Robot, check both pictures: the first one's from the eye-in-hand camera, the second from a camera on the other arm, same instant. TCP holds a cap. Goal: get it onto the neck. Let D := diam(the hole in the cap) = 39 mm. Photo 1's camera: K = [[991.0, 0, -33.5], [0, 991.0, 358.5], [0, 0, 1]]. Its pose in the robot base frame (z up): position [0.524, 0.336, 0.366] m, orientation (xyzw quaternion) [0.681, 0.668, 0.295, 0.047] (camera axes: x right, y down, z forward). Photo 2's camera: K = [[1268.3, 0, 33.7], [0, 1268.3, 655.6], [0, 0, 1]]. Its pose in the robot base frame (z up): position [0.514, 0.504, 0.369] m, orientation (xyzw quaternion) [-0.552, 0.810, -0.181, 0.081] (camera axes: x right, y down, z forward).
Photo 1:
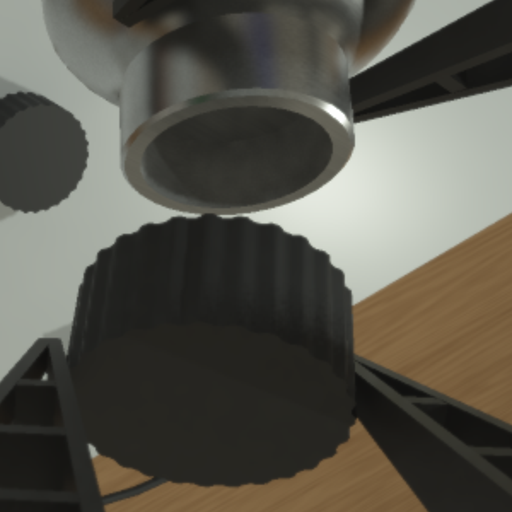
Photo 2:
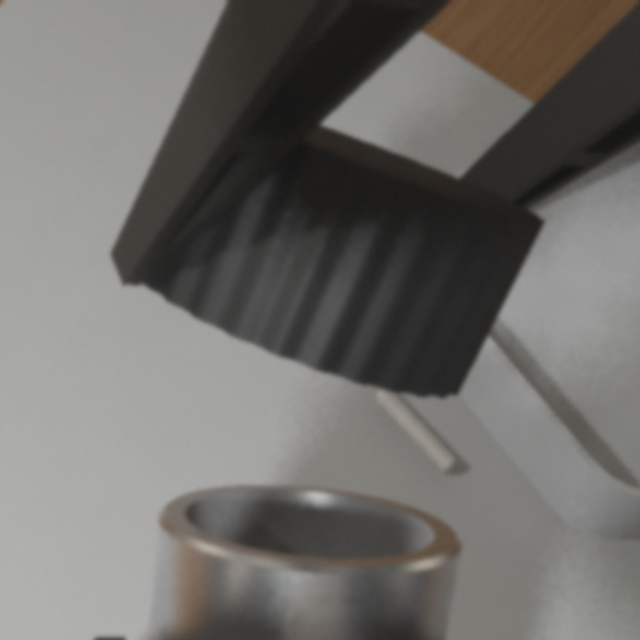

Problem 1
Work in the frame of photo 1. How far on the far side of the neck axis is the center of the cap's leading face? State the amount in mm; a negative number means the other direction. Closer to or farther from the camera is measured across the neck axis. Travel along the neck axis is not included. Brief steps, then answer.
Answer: Photo 1: leading end at (210, 309), neck at (234, 161)
Photo 2: leading end at (294, 322), neck at (307, 521)
Let g be the gap along the axis, d the offset away from photo 1's camera, and s the offset to the right in photo 1
s ≈ -5.0 mm
In photo 1 it looks 23.5 mm out along the axis: 0.85 g + 0.53 d + 0.01 s = 23.5
In photo 2 it looks -4.6 mm across the axis (right is positive): -0.89 d - 0.45 s = -4.6
Solving: g = 22.9 mm, d = 7.7 mm
=> 7.7
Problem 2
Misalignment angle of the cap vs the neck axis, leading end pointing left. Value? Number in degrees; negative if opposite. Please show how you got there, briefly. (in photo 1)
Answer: Leading end at (210, 309)
20 mm back along its center line: (203, 409)
If it were straight, that would be at (215, 425)
The difference has a component of 10.8 px left
At about 6.62 px/mm, that's 10.8 / 6.62 = 1.6 mm
Its back end leans asin(1.6 / 20) = 5° that way, so its leading end points right
=> -5
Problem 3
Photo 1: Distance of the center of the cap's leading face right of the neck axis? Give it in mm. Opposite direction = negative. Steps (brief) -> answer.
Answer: Leading end at (210, 309), neck at (234, 161)
Gap along the axis ≈ 23.0 mm
Pushed straight on, it lands at (205, 188)
Its miss has a component of 30.4 px left
Scale that way ≈ 6.12 px/mm
Offset = 30.4 / 6.12 = 5.0 mm
=> -5.0
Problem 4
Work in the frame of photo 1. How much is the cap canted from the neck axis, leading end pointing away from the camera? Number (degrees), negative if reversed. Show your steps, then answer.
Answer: If it were straight, the cap would be seen about 66° from end-on
It's seen about 50° from end-on
Its back end leans 66 - 50 = 16° closer to the camera, so its leading end points farther from the camera
=> 16
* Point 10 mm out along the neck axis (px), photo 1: (237, 214)
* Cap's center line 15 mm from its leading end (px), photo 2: (345, 202)
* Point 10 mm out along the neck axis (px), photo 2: (317, 442)
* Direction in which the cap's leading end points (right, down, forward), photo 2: [-0.31, 0.83, 0.47]
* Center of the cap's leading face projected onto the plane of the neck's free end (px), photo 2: (274, 501)
